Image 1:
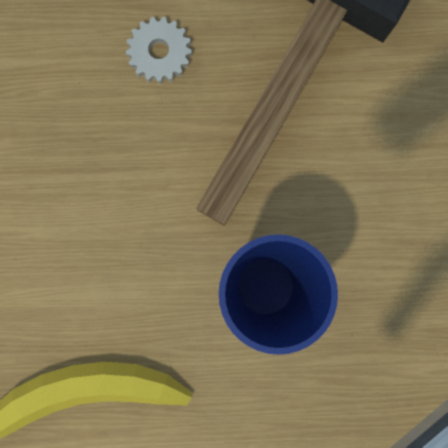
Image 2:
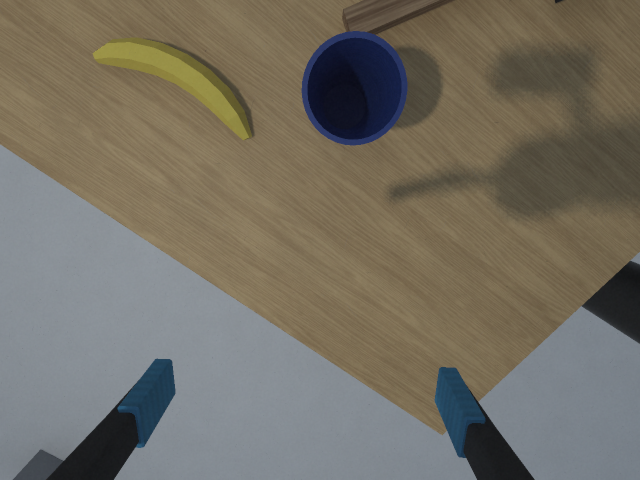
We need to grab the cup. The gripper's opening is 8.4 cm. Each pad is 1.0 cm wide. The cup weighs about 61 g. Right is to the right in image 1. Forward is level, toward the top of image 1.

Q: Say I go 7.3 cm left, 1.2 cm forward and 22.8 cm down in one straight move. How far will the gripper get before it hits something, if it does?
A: All the way
